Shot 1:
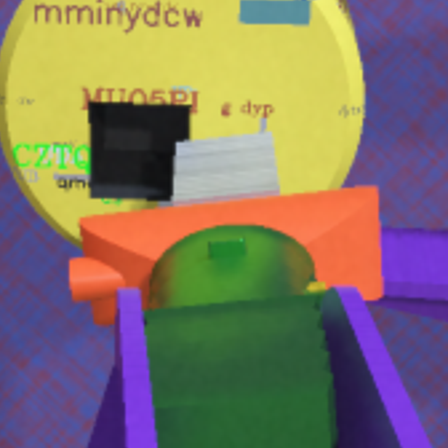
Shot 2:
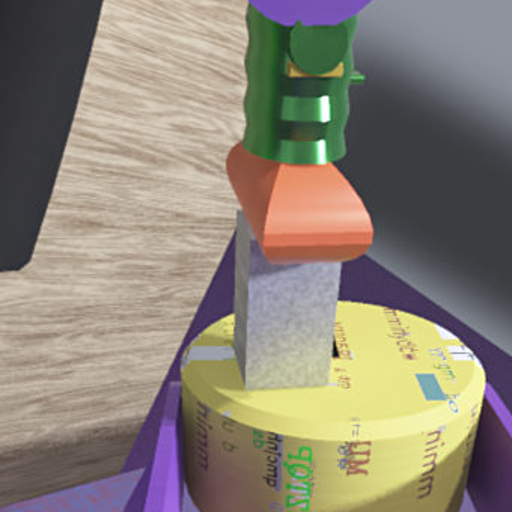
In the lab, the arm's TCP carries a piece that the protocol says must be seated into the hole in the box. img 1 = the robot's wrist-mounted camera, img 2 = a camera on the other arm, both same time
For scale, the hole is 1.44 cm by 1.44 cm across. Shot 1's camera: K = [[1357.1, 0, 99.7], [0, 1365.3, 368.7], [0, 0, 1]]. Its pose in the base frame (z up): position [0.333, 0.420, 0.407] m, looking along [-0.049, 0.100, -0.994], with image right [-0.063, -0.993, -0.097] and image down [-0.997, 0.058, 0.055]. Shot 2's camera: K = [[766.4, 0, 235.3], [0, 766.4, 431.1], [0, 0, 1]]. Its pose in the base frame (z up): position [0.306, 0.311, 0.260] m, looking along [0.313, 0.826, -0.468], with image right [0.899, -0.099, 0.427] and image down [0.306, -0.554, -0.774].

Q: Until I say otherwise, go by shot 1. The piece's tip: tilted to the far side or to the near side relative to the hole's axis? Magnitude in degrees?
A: Far side, 1.6°
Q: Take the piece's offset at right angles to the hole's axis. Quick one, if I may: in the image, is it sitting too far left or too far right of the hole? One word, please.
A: right
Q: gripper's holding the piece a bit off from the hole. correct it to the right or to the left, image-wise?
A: to the left
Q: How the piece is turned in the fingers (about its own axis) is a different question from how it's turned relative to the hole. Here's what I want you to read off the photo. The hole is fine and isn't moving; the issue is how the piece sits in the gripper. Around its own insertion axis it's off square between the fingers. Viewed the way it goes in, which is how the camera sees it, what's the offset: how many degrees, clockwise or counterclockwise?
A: 7.9 degrees counterclockwise
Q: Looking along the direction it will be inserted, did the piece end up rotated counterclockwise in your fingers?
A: Yes
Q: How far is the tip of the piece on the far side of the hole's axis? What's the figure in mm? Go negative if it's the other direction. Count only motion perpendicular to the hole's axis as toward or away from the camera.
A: 1.9
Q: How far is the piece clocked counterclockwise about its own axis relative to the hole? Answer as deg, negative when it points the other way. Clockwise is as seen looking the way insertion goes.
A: 8.0
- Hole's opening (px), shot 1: [139, 152]
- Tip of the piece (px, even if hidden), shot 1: [228, 180]
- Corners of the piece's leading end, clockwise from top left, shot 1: [178, 142], [269, 132], [276, 218], [188, 227]
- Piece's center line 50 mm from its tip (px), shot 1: [234, 334]
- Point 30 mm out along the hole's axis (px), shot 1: [118, 234]
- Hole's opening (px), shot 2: [295, 339]
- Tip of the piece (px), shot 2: [279, 368]
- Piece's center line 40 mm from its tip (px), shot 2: [295, 108]
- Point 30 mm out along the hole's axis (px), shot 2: [302, 166]
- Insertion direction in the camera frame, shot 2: [0.00, 0.86, 0.52]
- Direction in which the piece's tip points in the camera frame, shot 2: [-0.02, 0.84, 0.55]
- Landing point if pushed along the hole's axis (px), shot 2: [278, 372]
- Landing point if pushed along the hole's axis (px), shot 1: [228, 179]
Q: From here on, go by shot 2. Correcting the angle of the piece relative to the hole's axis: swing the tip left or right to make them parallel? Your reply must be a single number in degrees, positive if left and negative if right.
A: -1.5
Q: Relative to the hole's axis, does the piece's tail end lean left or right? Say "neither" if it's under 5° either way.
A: neither
